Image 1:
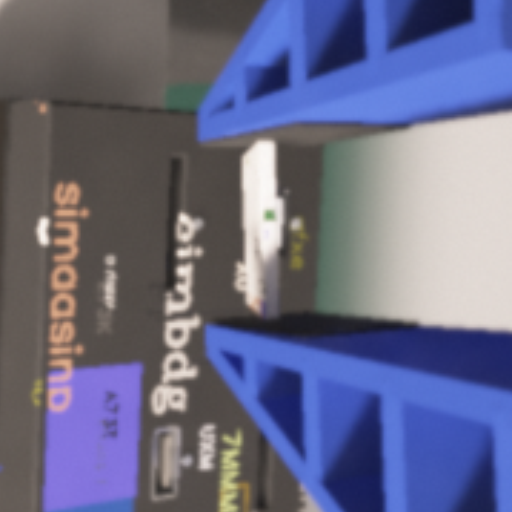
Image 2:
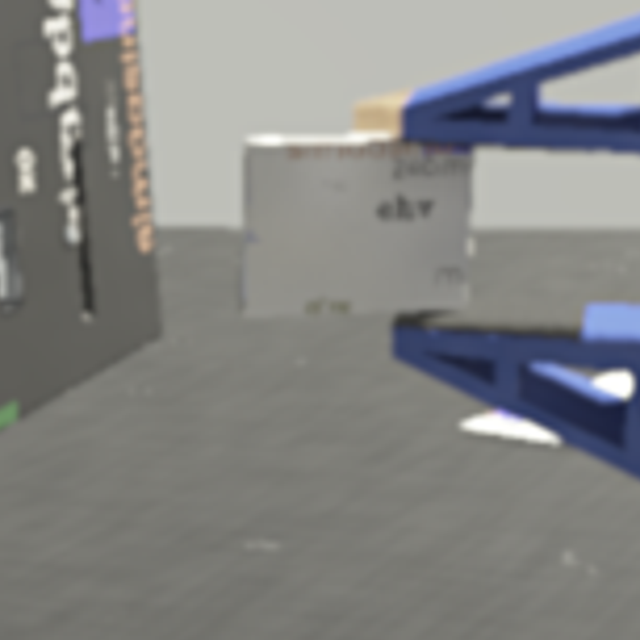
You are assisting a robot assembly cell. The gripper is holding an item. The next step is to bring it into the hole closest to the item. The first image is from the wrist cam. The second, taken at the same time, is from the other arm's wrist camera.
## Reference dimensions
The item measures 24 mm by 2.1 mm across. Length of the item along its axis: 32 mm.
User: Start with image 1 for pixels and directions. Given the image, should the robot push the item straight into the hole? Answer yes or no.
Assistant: No. Swing the item's tail end 34 degrees away from the camera, pivoting on its leading end. Twist it 3 degrees clockwise, as seen from its tail end. Move the item 0.6 mm down in the image and 0.7 mm away from the camera. Then push it straight in.
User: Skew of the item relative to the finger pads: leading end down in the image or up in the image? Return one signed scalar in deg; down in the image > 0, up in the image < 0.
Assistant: 0
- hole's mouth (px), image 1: [176, 223]
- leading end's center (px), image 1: [251, 230]
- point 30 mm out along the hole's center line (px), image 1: [280, 238]
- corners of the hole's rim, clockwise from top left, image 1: [173, 156], [185, 157], [179, 289], [167, 289]
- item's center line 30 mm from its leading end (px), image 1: [268, 230]
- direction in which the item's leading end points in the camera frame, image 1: [0.01, 0.03, 1.00]
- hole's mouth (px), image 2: [82, 229]
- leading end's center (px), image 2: [243, 229]
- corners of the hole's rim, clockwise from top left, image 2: [70, 142], [78, 139], [93, 314], [86, 318]
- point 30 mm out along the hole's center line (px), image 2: [290, 223]
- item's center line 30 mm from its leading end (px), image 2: [454, 222]
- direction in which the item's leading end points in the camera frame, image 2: [-0.98, 0.03, -0.21]
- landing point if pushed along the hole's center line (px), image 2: [84, 233]
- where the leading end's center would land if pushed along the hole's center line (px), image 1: [173, 219]
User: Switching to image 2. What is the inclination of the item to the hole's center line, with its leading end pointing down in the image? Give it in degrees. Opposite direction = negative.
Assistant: 0
